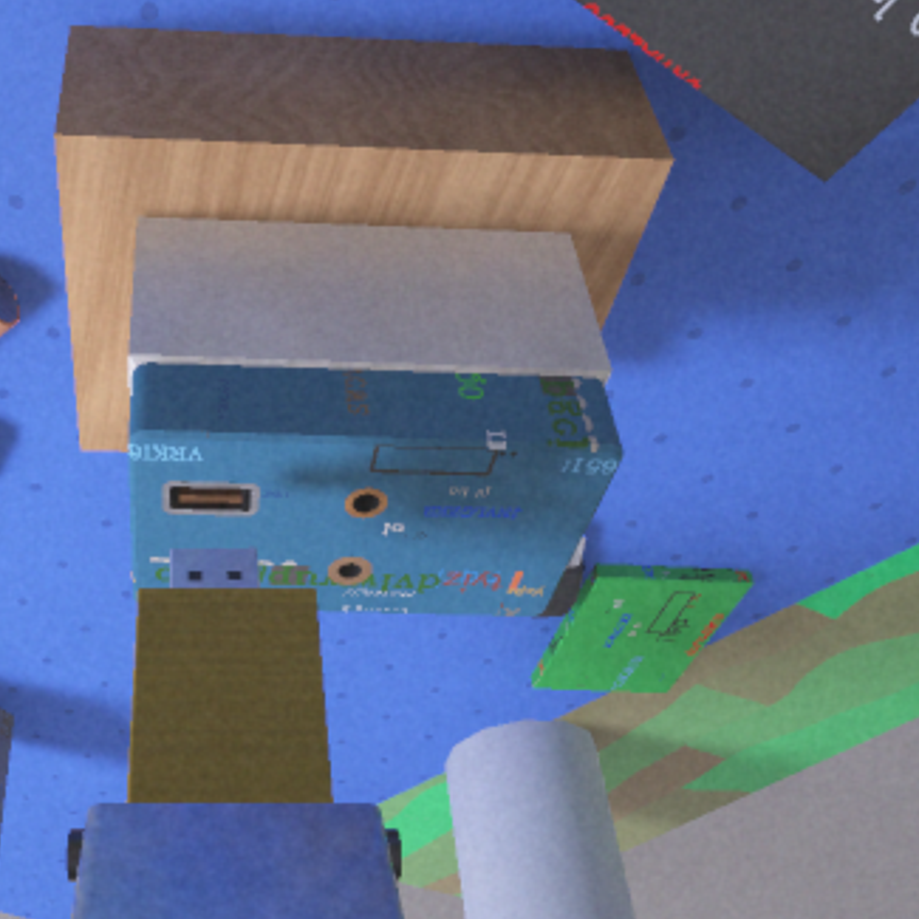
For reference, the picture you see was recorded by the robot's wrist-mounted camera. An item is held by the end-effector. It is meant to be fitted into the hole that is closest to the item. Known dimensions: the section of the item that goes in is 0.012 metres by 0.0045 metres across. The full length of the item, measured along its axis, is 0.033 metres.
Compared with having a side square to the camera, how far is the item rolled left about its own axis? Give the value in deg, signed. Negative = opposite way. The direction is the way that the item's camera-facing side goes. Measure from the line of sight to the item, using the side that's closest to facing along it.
-1

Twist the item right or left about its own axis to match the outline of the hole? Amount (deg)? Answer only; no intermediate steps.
2° right

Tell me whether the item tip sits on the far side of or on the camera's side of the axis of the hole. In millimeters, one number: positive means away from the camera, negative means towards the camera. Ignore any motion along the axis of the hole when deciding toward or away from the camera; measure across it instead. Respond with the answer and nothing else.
-4.6

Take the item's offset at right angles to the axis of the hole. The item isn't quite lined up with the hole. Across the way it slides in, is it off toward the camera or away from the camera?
toward

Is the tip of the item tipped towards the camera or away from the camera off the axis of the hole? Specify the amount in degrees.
8° away

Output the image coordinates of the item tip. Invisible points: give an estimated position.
(213, 559)

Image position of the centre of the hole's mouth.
(210, 498)

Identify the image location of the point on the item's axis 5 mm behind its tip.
(214, 584)

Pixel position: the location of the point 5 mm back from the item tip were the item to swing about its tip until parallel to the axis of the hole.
(213, 587)

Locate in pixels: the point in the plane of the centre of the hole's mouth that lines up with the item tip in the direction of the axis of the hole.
(213, 477)
